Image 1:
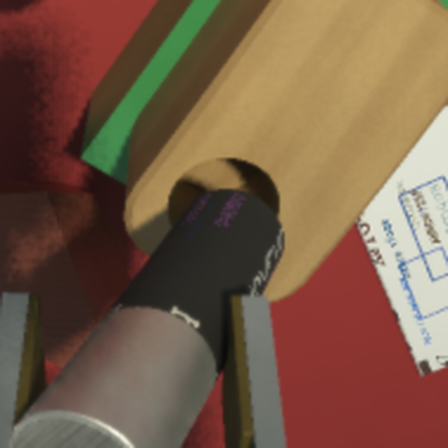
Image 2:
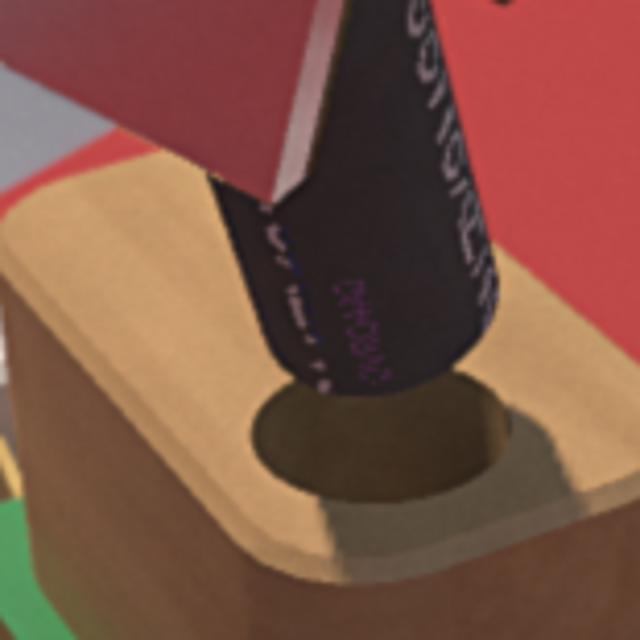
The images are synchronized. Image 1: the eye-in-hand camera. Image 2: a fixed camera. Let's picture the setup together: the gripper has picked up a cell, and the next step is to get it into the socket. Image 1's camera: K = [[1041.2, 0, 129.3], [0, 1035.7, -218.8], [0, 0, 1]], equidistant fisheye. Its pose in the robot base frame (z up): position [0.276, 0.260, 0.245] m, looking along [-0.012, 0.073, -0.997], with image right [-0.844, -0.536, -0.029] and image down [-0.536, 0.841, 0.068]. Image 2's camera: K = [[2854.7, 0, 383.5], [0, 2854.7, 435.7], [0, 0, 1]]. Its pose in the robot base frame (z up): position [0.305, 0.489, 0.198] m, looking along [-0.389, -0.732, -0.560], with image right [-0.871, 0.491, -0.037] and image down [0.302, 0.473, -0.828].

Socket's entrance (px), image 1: (223, 207)
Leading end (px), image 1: (232, 235)
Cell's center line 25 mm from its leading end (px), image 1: (185, 309)
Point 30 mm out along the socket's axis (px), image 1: (234, 294)
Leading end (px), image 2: (380, 305)
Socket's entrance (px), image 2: (380, 428)
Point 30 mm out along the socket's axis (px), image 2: (365, 77)
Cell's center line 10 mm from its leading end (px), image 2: (353, 215)
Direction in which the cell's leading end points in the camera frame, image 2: [0.19, 0.61, 0.77]
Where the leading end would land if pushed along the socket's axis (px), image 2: (385, 422)
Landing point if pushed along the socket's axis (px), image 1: (228, 207)

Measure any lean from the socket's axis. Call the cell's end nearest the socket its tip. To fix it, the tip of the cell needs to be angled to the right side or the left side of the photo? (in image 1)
It needs to be angled to the left side.

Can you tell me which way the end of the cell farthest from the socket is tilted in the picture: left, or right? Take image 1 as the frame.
Left
